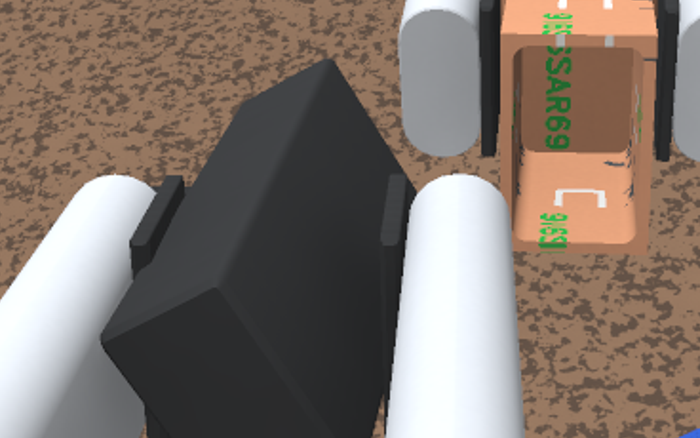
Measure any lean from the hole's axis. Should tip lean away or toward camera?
away

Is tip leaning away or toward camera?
toward

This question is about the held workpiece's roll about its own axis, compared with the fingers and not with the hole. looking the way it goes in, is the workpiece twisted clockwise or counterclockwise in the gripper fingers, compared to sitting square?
counterclockwise

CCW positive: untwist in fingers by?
-30°

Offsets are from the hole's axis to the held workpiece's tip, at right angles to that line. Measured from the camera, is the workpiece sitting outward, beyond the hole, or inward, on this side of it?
Outward

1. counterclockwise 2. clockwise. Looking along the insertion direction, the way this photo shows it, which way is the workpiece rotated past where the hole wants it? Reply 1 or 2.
1

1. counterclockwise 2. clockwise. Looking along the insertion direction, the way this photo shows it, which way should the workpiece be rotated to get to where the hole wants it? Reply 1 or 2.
2

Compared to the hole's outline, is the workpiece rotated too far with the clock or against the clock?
against

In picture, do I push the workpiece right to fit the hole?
Yes

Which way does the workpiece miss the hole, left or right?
left
